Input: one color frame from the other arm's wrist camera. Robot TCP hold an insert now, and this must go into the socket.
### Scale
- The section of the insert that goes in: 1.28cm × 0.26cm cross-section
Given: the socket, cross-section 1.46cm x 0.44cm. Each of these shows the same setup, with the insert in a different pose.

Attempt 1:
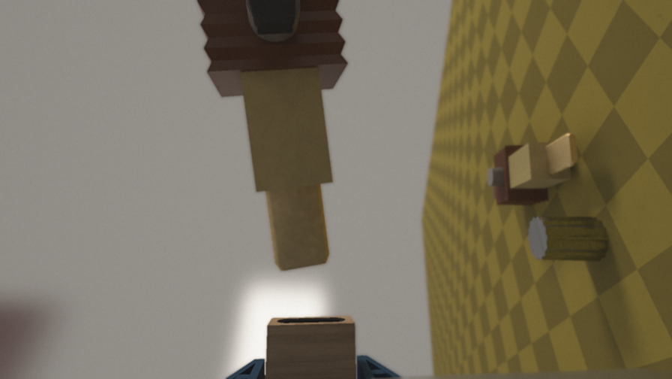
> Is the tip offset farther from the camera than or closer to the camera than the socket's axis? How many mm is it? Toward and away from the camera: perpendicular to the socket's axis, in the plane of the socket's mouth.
0.7 mm closer

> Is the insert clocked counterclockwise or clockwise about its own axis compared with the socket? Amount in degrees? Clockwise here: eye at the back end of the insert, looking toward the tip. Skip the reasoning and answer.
6 deg counterclockwise

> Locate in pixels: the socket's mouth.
[311, 320]

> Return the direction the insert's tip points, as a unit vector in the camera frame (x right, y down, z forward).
[0.13, 0.99, 0.03]

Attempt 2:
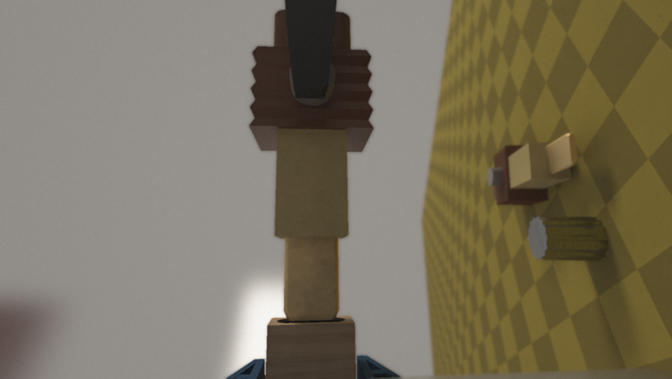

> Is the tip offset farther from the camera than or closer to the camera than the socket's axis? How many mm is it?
0.0 mm

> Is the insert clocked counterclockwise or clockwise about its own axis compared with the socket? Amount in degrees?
0 deg

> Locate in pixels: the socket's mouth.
[311, 320]

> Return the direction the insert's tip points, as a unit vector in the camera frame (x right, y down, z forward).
[0.01, 0.98, -0.19]

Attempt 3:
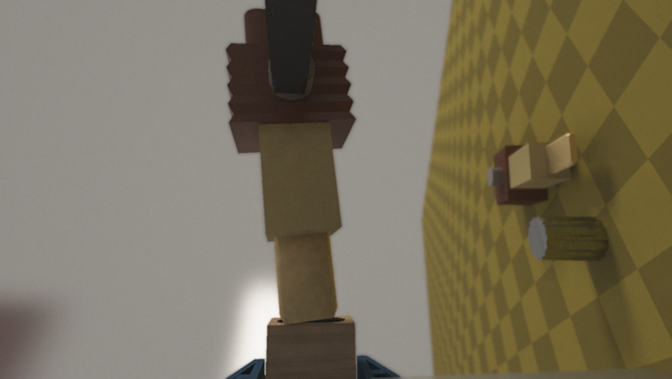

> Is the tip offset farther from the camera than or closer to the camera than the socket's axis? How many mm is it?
3.9 mm closer

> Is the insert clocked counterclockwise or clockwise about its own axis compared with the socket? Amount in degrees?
6 deg counterclockwise

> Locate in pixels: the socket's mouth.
[311, 320]

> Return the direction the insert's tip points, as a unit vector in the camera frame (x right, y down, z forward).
[0.12, 0.96, -0.24]

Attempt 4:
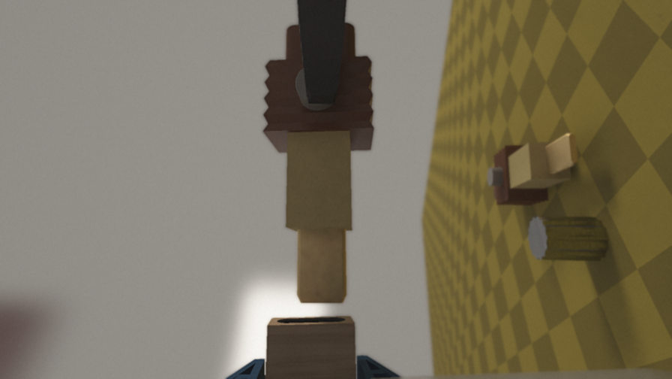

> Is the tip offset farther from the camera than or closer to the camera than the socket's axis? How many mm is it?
7.8 mm farther

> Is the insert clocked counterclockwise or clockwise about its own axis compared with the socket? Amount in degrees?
8 deg clockwise

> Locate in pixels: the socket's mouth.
[311, 320]

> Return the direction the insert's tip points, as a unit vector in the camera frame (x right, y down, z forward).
[0.01, 0.98, -0.19]

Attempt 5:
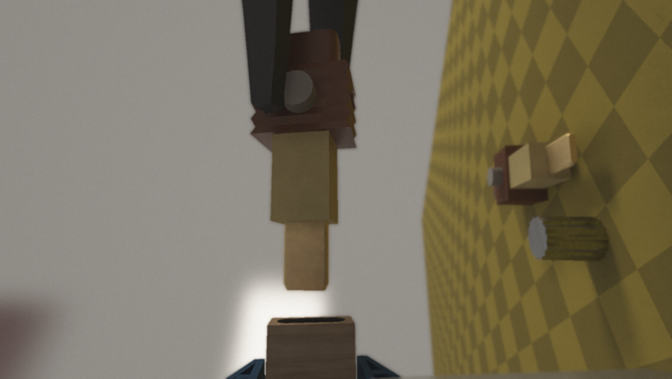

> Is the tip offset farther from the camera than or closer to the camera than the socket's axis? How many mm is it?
14.6 mm farther

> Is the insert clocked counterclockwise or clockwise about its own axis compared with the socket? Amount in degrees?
13 deg clockwise

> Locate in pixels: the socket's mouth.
[311, 320]

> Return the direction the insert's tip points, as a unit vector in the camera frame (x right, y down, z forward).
[0.01, 0.98, -0.19]

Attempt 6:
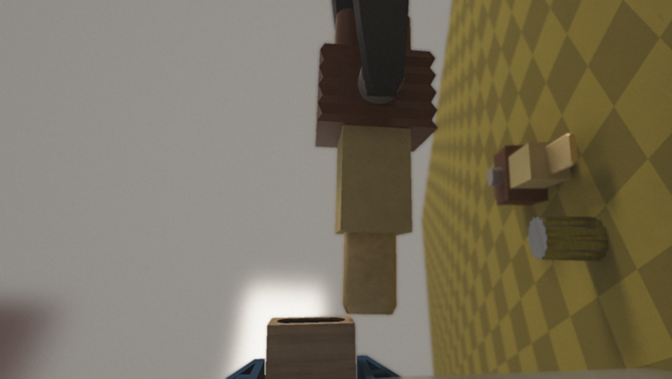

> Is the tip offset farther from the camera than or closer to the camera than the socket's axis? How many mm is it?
1.2 mm farther

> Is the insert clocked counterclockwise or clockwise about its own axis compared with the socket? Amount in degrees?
1 deg counterclockwise

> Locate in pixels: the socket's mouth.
[311, 320]

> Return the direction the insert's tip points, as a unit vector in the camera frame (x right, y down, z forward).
[-0.03, 0.98, -0.20]

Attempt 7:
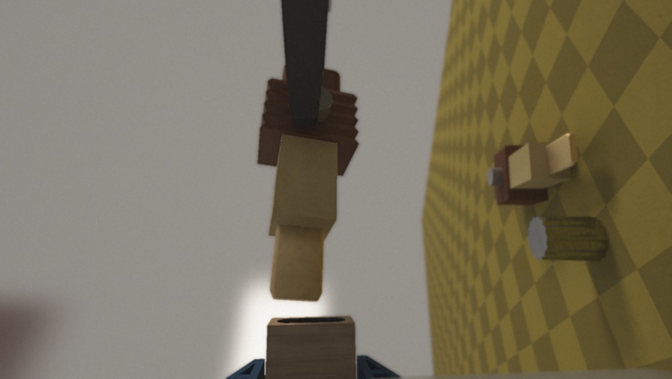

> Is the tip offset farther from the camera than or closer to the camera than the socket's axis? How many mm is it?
3.1 mm farther

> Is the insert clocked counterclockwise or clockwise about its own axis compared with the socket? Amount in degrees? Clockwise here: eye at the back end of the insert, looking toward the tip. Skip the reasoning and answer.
10 deg counterclockwise

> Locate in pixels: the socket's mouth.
[311, 320]

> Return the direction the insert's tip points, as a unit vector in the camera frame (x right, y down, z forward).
[-0.01, 0.87, -0.50]
